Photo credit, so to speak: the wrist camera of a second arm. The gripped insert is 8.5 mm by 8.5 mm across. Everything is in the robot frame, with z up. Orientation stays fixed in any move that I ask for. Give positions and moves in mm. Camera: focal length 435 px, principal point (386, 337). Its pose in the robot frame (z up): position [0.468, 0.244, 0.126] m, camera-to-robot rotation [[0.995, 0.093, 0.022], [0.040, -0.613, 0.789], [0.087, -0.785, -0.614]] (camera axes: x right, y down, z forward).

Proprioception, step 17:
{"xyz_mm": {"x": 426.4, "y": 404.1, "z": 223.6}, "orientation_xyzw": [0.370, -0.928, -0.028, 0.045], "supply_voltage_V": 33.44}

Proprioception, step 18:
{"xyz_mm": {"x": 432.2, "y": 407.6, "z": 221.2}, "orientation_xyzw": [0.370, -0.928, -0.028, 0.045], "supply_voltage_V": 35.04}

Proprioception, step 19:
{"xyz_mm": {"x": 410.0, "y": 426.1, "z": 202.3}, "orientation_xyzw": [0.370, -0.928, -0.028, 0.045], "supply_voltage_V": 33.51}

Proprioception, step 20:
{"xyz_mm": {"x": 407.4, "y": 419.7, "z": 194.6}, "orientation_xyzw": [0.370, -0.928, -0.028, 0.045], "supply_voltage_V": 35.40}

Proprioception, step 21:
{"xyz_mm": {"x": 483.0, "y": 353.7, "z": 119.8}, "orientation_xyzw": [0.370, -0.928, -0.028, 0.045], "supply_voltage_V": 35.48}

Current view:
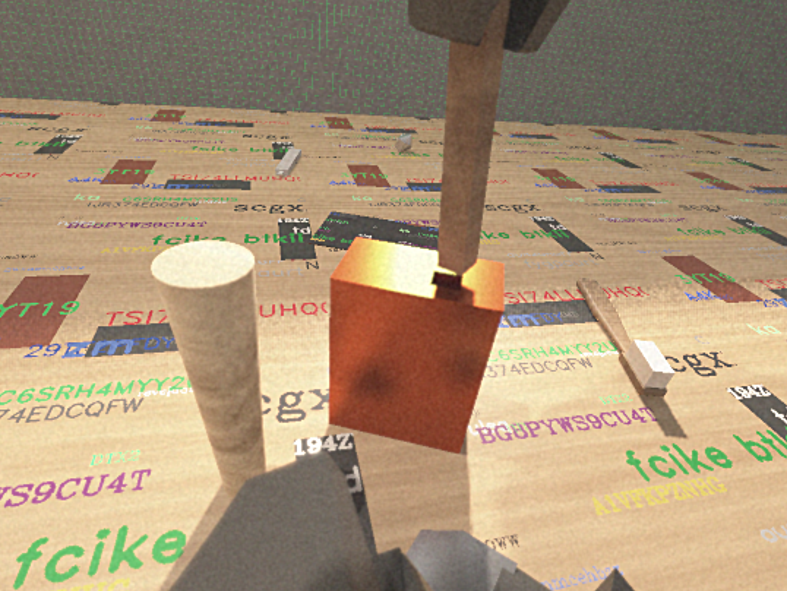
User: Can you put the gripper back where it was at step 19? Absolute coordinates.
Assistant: {"x": 410.0, "y": 426.1, "z": 202.3}
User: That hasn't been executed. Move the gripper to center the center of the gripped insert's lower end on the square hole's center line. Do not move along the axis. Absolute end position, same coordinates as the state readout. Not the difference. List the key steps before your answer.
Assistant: Now at {"x": 483.0, "y": 353.7, "z": 119.8}
Move by {"x": -2.6, "y": -3.2, "z": 0.0}
x: 483.0 - 2.6 = 480.4
y: 353.7 - 3.2 = 350.5
z: 119.8 + 0.0 = 119.8
So: {"x": 480.4, "y": 350.5, "z": 119.8}
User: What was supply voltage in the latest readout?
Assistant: 35.48 V
